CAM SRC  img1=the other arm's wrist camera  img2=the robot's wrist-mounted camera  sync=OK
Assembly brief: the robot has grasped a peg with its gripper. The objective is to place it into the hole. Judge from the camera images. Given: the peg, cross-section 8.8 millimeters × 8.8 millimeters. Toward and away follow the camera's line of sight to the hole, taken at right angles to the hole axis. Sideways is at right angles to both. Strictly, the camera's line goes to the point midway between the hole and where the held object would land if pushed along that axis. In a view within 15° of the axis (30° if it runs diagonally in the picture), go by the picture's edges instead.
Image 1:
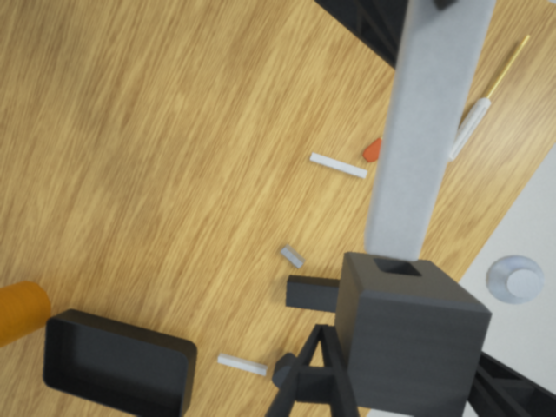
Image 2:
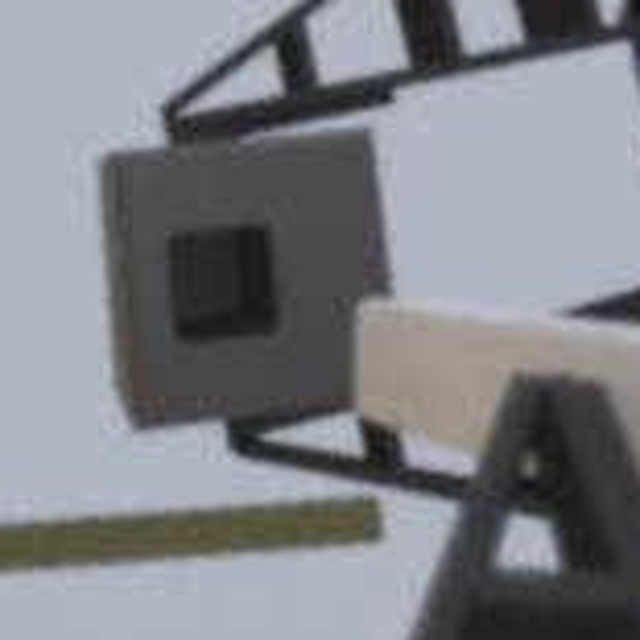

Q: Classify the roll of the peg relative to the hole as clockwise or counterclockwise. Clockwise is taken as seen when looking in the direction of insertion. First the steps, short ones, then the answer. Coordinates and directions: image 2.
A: Across its tip, its midline runs from (402, 418) to (404, 300)
Matched to the hole, that would run from (411, 418) to (396, 301)
So it's rolled about 9° clockwise
Answer: clockwise
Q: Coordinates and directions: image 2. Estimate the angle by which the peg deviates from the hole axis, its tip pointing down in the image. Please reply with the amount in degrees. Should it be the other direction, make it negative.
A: 1
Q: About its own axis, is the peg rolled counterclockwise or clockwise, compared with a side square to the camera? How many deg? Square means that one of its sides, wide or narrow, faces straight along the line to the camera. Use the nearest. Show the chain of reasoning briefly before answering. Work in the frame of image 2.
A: Across its tip, its midline runs from (402, 418) to (404, 300)
Square to the camera, that would run from (394, 417) to (412, 301)
So it's rolled about 9° counterclockwise
Answer: counterclockwise, 9 degrees
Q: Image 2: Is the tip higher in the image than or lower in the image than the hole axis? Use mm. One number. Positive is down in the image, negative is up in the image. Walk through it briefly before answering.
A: Tip at (403, 359), hole at (222, 283)
Gap along the axis ≈ 8.5 mm
Pushed straight in, it lands at (374, 347)
Its miss has a component of 66.1 px down in the image
Scale that way ≈ 12.25 px/mm
Offset = 66.1 / 12.25 = 5.4 mm
Answer: 5.4
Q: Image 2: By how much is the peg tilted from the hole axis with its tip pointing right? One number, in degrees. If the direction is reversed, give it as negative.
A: -11
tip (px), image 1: (388, 246)
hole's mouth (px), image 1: (395, 266)
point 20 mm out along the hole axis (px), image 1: (411, 182)
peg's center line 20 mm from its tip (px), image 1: (415, 134)
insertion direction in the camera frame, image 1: [-0.07, 0.97, 0.22]
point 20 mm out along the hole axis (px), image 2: (266, 300)
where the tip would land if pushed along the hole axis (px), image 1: (380, 287)
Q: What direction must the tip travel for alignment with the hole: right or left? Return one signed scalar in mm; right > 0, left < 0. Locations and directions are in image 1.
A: 2.1
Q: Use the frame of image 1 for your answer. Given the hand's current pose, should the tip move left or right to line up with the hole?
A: right
